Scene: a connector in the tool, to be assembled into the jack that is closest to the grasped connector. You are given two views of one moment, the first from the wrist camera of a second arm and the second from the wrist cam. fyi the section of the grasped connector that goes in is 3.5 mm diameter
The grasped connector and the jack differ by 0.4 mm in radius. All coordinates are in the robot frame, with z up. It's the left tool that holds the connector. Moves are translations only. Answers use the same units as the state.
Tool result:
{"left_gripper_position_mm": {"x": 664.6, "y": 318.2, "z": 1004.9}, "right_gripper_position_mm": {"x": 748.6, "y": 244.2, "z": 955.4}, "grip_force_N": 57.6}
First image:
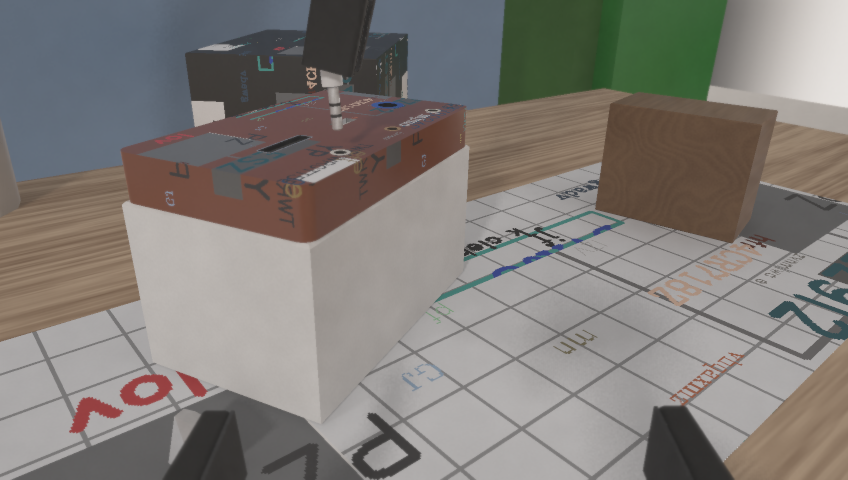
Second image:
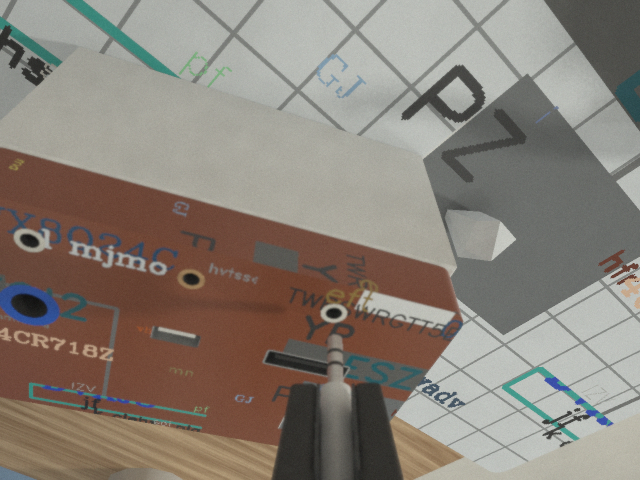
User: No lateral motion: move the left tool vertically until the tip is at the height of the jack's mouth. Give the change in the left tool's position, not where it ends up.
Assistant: {"x": 0.0, "y": 0.0, "z": -7.4}
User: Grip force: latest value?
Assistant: 57.6 N
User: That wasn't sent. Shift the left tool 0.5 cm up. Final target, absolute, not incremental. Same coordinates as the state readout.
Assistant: {"x": 664.6, "y": 318.2, "z": 1009.9}
